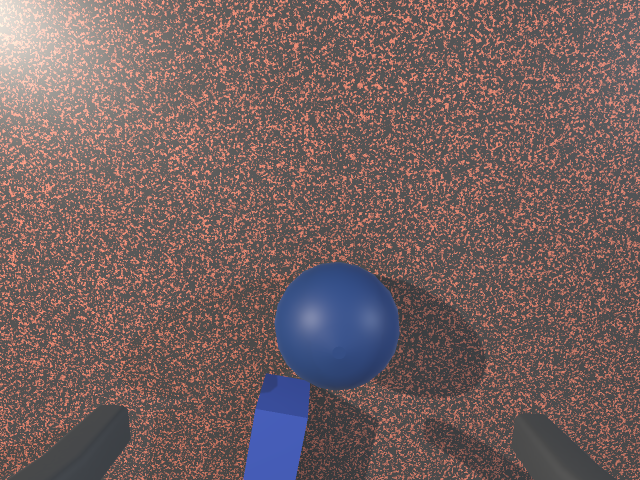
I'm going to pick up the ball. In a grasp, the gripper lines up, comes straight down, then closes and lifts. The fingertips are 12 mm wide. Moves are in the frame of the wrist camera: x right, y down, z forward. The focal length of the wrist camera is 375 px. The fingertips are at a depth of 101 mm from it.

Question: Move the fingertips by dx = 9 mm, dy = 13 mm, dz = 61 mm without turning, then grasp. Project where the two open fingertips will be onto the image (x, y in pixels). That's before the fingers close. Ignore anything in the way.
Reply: (221, 385) and (460, 389)

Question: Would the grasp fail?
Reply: Yes
